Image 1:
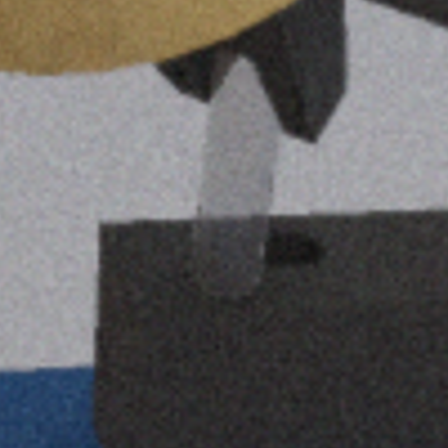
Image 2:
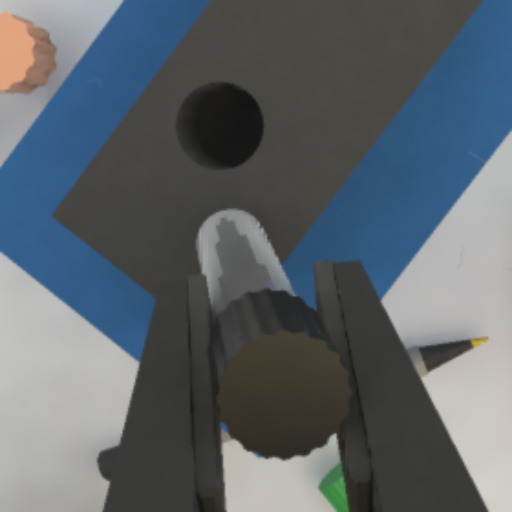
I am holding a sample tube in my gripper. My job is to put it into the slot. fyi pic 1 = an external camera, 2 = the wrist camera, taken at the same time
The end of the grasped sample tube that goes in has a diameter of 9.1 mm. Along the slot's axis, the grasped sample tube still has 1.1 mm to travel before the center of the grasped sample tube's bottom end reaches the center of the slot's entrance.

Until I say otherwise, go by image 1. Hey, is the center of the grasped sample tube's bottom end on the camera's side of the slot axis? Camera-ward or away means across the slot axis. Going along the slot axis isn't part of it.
yes

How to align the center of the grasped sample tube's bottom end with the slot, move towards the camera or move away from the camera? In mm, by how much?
away, 13 mm

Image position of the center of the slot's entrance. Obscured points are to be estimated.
(285, 248)

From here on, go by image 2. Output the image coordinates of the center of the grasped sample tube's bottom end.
(230, 241)

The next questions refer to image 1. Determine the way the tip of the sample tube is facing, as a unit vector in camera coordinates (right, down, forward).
[-0.15, 0.75, 0.65]

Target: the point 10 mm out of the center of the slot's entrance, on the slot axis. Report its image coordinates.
(291, 180)

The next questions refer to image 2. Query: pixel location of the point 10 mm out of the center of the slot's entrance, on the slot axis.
(211, 124)

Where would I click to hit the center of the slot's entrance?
(219, 125)

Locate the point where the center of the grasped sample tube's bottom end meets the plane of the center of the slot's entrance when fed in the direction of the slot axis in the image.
(231, 240)

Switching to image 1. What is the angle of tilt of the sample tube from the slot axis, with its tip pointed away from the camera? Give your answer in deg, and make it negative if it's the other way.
14

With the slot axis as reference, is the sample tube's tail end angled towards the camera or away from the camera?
towards

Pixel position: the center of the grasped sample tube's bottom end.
(224, 278)

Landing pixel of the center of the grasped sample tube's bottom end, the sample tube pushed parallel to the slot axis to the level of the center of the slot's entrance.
(224, 285)

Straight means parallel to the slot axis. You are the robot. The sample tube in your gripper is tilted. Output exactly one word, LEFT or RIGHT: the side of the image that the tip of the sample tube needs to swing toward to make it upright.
RIGHT

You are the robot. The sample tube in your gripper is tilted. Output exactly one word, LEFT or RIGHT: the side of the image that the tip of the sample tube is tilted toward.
LEFT

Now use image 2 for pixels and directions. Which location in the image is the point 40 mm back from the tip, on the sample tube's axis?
(270, 355)

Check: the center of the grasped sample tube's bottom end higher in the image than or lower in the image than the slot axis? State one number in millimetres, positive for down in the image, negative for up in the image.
15

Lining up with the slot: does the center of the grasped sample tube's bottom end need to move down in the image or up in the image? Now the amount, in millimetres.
up, 15 mm

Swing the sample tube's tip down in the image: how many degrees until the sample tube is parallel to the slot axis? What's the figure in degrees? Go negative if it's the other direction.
9

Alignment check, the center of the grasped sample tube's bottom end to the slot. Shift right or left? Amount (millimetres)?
left, 2 mm

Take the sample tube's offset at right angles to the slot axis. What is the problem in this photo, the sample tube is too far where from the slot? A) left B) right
B
